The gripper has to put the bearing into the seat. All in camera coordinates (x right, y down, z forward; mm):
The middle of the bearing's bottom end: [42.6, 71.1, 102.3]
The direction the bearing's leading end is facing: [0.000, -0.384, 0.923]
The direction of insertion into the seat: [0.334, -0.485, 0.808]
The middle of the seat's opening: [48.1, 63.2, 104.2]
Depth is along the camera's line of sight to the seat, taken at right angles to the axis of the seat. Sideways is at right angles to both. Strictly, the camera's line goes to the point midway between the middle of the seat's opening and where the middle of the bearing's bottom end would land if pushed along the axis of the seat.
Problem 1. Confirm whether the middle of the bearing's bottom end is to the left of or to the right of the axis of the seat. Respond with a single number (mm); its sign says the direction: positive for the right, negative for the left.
-5
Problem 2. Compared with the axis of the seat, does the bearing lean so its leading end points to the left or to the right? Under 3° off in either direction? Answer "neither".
Left
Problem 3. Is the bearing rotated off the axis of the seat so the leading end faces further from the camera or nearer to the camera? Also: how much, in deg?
Further, 4°
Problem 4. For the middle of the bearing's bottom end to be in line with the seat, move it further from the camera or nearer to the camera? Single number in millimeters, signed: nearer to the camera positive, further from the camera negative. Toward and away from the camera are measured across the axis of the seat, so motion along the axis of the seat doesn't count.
5
